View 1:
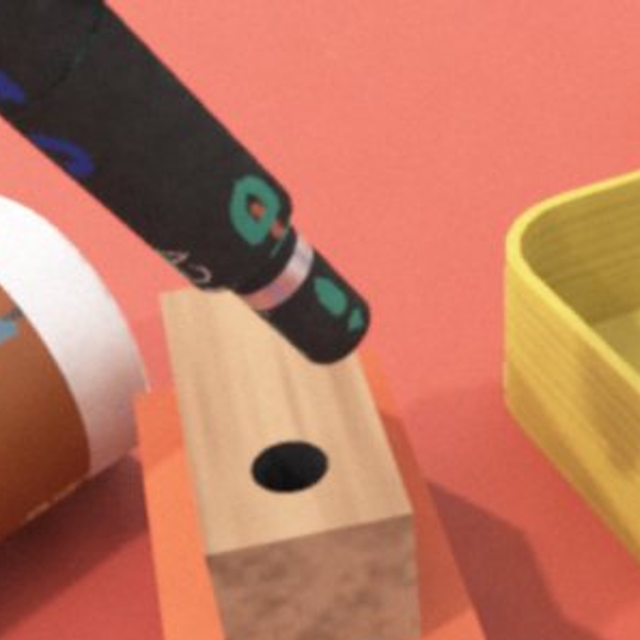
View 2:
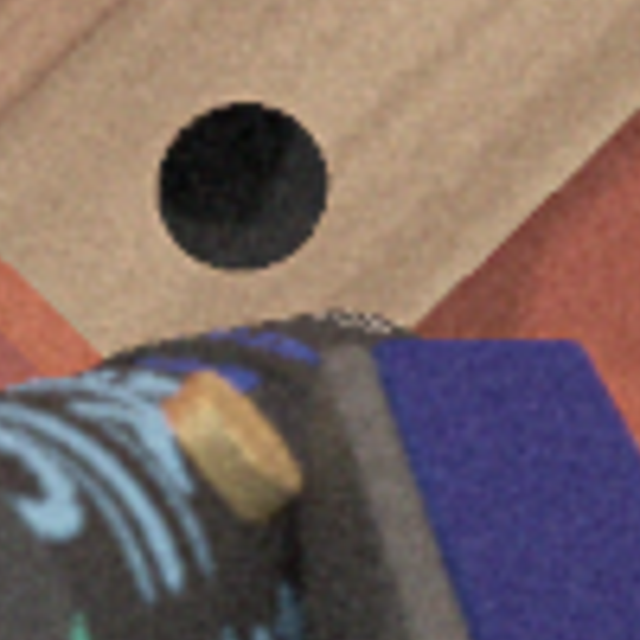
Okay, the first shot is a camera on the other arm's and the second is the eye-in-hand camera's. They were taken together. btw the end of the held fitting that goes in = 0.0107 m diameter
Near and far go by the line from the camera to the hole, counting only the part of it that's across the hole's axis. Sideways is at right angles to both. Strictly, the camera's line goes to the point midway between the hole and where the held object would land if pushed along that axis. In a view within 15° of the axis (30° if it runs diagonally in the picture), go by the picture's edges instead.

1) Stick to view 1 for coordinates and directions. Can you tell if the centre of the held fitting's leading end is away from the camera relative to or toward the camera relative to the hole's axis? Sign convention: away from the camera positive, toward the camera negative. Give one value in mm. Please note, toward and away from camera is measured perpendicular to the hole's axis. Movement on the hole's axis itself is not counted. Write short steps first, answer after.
View 1: tip at [338, 331], hole at [289, 466]
View 2: tip at [424, 441], hole at [242, 187]
Let g be the gap along the axis, d the offset away from view 1's camera, and s the offset to the right in view 1
s ≈ 8.8 mm
In view 1 it looks 16.1 mm out along the axis: 0.75 g + 0.66 d - 0.02 s = 16.1
In view 2 it looks 2.0 mm across the axis (right is positive): 0.99 d + 0.17 s = 2.0
Solving: g = 21.3 mm, d = 0.5 mm
Answer: 0.5
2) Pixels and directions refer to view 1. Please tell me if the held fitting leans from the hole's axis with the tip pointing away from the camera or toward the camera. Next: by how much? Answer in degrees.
Away, 9°
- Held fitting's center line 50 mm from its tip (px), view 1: [43, 50]
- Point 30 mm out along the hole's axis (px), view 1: [260, 284]
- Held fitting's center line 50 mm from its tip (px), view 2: [190, 540]
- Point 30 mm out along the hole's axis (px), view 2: [360, 398]
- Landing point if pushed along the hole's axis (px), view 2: [333, 287]
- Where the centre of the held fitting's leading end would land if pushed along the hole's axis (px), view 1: [351, 456]
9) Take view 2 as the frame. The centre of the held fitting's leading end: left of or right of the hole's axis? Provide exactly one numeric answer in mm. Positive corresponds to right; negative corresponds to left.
1.9
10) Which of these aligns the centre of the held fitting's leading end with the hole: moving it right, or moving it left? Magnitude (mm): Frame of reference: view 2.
Left, 1.9 mm
